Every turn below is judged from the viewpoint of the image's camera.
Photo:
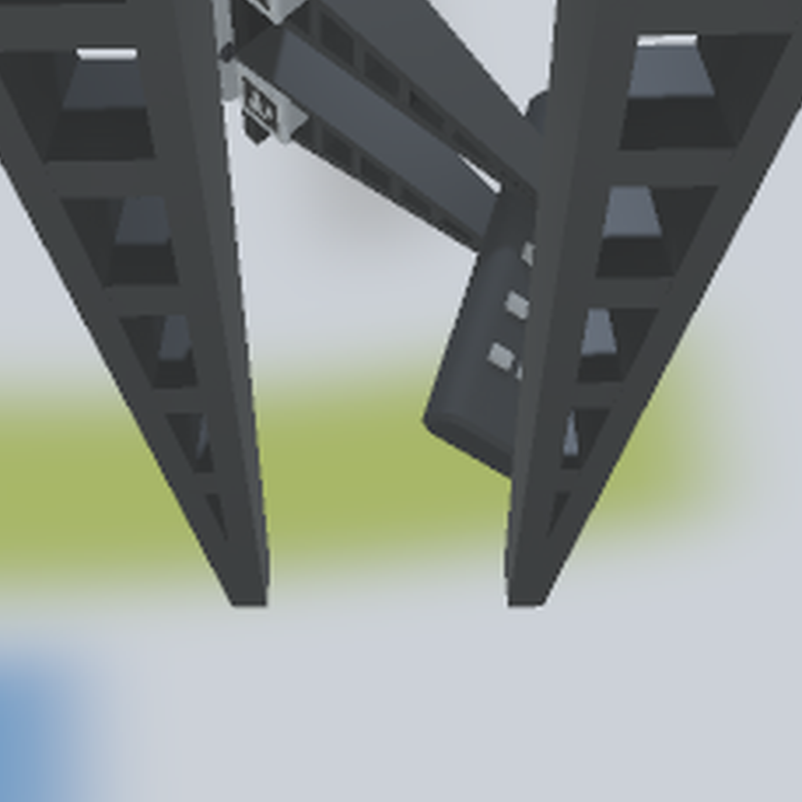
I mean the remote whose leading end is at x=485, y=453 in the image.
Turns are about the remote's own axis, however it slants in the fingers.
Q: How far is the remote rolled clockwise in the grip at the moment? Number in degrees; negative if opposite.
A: 32
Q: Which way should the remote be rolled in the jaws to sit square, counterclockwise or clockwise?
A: counterclockwise
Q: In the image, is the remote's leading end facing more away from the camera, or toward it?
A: toward
